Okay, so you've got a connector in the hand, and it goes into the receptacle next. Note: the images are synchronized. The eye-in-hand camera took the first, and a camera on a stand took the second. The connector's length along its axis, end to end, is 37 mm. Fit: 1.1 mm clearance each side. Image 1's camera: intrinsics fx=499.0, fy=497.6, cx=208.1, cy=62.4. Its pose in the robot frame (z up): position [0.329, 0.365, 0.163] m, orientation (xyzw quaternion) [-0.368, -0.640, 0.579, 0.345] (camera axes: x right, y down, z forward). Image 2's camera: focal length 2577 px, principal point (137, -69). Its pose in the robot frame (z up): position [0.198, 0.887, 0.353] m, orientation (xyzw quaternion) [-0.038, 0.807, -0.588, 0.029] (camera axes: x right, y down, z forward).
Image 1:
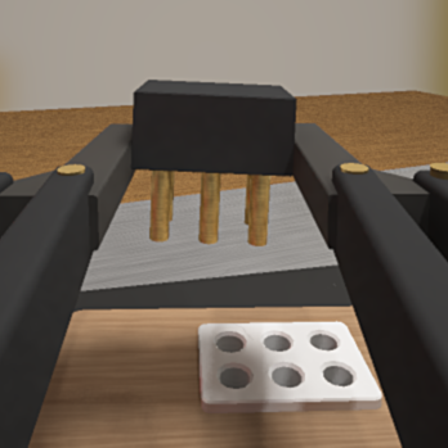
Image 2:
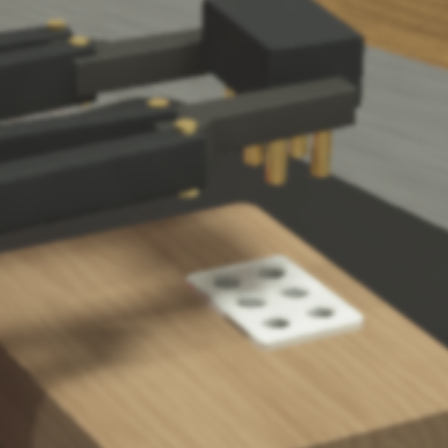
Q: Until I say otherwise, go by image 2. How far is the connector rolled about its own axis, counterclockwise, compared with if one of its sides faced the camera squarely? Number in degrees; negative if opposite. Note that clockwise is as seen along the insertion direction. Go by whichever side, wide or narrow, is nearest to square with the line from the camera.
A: 27
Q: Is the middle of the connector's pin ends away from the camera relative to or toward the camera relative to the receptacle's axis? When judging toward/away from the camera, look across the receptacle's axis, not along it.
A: away
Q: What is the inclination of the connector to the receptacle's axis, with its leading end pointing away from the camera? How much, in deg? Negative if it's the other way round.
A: 1
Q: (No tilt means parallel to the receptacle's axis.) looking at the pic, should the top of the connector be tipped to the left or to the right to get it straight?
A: left
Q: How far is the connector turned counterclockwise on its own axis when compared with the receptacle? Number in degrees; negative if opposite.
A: -3
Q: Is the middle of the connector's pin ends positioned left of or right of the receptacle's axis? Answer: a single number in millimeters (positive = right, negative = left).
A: 0.2
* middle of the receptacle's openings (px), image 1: (281, 356)
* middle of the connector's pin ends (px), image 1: (208, 230)
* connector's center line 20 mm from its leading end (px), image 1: (211, 153)
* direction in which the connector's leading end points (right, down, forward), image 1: [-0.04, 1.00, 0.07]
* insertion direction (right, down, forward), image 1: [-0.02, 1.00, 0.09]
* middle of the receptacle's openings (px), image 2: (272, 296)
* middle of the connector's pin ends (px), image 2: (275, 157)
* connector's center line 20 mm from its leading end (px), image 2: (279, 80)
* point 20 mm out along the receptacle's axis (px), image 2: (274, 219)
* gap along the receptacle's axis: 27.4 mm
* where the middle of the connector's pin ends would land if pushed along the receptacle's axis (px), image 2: (274, 259)
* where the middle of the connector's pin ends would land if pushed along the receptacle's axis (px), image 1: (206, 330)
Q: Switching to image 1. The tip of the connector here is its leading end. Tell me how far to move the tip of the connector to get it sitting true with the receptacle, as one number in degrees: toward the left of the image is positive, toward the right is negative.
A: -2°
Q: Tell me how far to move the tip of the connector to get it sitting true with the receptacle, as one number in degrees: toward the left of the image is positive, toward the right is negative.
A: -2°
